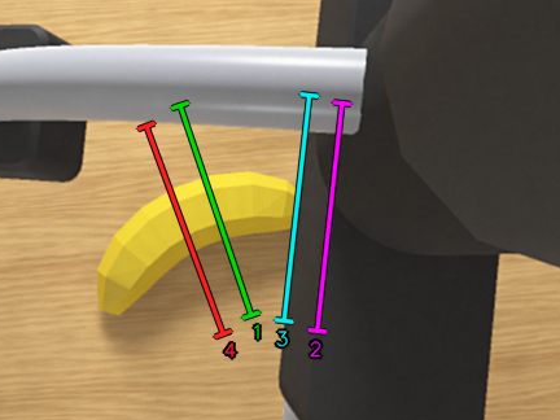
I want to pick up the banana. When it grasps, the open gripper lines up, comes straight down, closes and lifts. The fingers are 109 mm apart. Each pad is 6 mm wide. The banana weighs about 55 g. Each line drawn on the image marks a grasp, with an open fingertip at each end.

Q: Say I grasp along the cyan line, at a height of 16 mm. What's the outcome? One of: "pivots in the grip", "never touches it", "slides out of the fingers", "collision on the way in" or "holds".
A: slides out of the fingers
